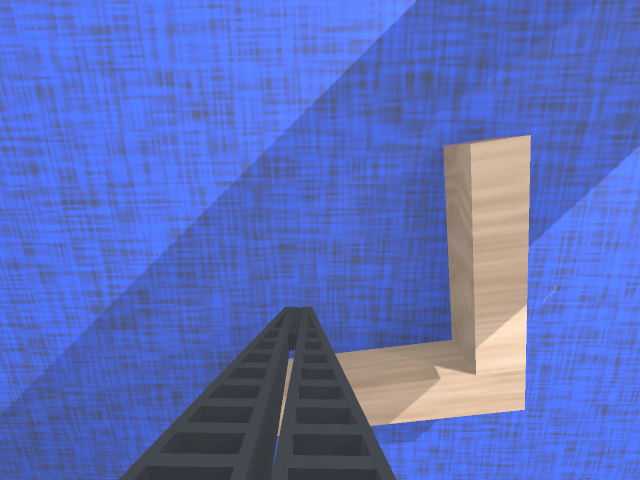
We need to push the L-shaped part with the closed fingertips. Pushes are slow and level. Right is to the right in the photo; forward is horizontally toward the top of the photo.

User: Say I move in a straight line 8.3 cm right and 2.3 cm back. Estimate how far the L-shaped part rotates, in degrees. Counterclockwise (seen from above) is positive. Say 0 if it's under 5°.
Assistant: 0
